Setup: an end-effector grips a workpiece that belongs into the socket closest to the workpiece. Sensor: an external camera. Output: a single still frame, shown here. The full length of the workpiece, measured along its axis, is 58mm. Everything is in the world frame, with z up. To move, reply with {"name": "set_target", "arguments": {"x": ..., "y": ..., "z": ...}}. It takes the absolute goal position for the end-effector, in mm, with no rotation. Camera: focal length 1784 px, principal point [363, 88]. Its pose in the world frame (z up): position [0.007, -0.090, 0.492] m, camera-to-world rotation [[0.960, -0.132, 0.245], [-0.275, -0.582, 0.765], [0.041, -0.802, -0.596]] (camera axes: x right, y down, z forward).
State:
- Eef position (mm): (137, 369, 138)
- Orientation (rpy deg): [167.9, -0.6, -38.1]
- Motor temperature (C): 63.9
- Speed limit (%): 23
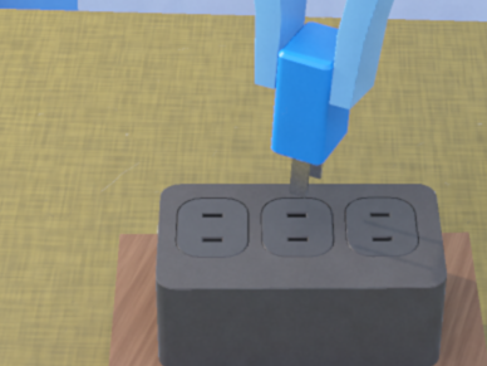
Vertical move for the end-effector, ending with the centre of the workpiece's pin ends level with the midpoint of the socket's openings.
{"name": "set_target", "arguments": {"x": 137, "y": 369, "z": 125}}
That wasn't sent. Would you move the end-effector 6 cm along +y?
{"name": "set_target", "arguments": {"x": 137, "y": 429, "z": 138}}
